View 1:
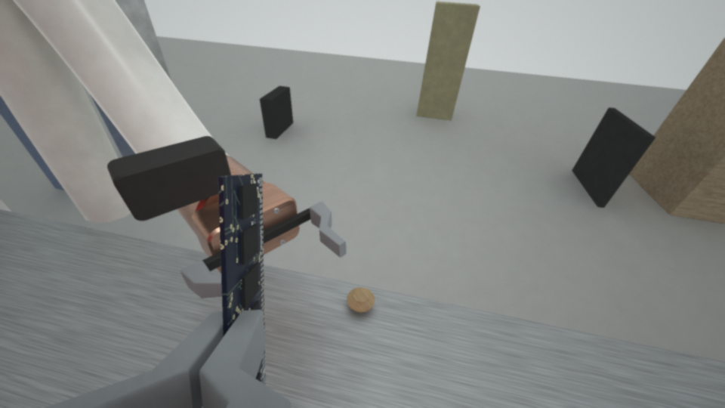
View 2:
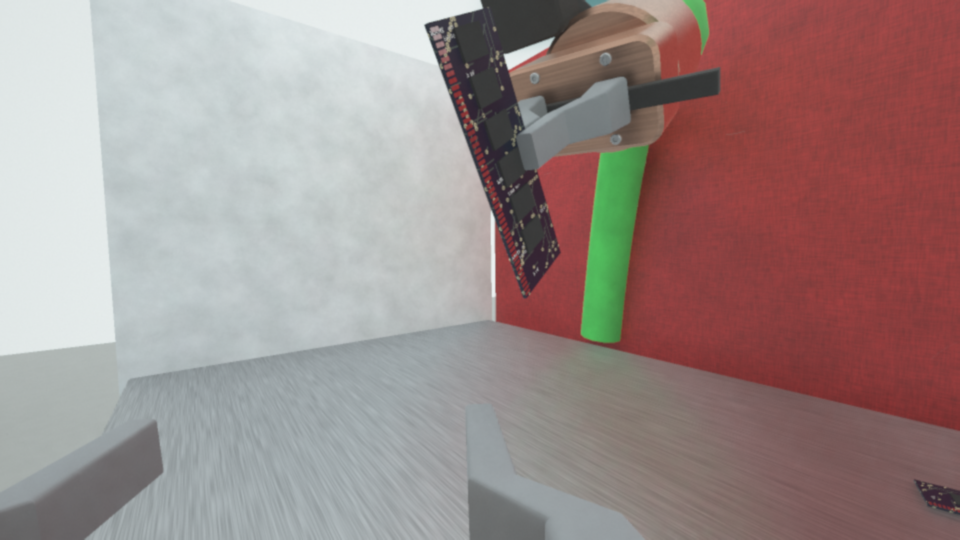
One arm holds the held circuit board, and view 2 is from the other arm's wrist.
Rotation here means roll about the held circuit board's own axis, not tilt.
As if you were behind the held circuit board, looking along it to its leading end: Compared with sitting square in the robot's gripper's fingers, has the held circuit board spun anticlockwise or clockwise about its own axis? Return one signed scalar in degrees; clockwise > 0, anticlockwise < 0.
3

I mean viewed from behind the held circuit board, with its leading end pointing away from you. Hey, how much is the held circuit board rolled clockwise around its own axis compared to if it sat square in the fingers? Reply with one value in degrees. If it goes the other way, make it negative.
3
